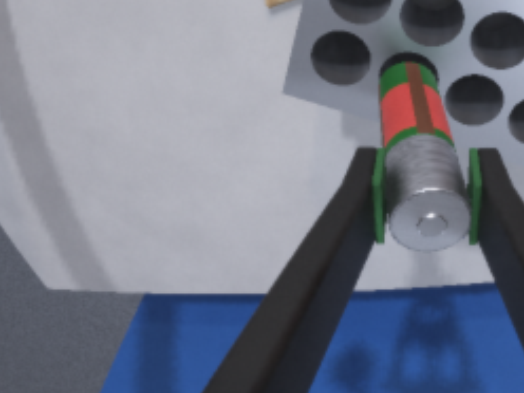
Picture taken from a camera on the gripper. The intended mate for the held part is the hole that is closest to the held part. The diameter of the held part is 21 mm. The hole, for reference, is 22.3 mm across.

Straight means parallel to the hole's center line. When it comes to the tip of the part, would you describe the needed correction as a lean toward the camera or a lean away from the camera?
Toward
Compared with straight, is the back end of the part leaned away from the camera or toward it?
Toward the camera
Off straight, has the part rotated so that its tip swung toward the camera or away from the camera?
Away from the camera
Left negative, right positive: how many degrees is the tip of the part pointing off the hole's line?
-8°
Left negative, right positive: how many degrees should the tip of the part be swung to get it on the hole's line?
8°
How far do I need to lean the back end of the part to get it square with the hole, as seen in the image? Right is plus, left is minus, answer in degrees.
-8°
